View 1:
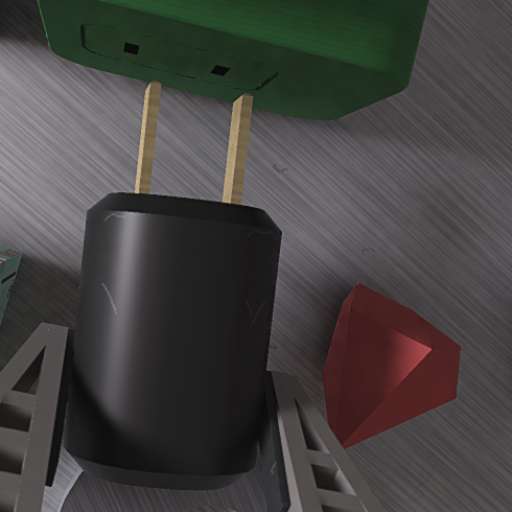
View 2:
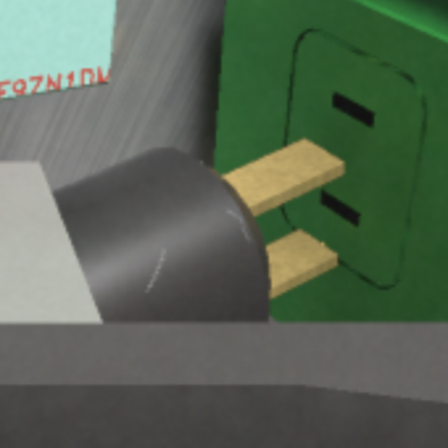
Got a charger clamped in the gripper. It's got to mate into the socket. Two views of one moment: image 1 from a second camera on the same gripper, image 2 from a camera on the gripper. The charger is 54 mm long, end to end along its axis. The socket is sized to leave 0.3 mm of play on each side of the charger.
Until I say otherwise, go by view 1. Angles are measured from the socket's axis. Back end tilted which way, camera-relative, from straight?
Toward the camera.

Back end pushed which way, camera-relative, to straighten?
Away from the camera.

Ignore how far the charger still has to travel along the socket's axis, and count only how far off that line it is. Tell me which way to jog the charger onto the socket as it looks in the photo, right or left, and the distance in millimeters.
Left, 4.0 millimeters

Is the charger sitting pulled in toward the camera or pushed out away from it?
Pulled in toward the camera, 0.8 mm.

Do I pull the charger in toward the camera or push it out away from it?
Push it out away from the camera, 0.8 mm.

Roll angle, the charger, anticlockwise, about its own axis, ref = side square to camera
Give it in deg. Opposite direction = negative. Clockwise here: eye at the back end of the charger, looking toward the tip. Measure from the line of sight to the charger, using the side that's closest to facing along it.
-8

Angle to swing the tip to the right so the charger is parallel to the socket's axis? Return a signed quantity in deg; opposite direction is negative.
7

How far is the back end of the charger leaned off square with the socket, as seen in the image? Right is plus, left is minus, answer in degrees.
7°
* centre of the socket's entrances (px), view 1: [175, 59]
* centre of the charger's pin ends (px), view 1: [198, 90]
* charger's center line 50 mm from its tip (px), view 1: [160, 445]
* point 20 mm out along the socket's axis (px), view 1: [144, 201]
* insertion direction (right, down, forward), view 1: [0.22, -0.97, -0.08]
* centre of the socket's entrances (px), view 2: [346, 159]
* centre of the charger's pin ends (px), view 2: [323, 201]
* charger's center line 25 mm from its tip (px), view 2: [144, 287]
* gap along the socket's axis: 3.6 mm
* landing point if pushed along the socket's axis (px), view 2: [347, 193]
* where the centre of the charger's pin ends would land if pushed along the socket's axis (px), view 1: [204, 65]

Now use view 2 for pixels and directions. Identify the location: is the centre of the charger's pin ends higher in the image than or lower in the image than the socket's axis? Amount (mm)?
lower, 3.8 mm

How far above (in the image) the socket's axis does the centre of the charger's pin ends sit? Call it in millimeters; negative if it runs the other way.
-3.8
